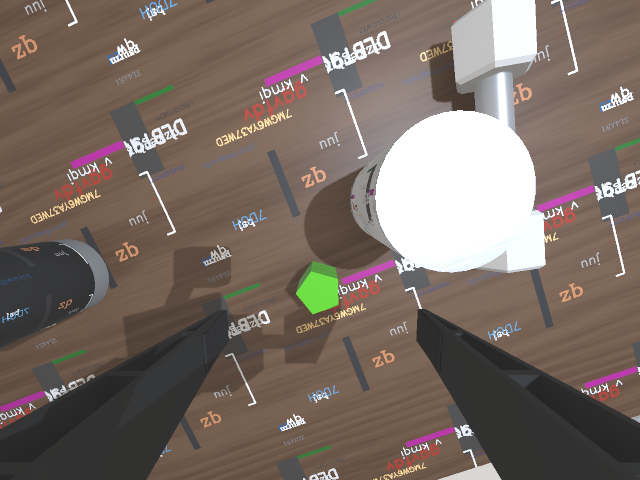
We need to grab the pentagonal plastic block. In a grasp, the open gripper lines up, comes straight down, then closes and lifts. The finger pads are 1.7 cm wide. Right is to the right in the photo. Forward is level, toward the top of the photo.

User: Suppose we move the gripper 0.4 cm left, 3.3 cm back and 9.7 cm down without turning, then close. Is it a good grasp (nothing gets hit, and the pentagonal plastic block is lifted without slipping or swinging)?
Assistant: No
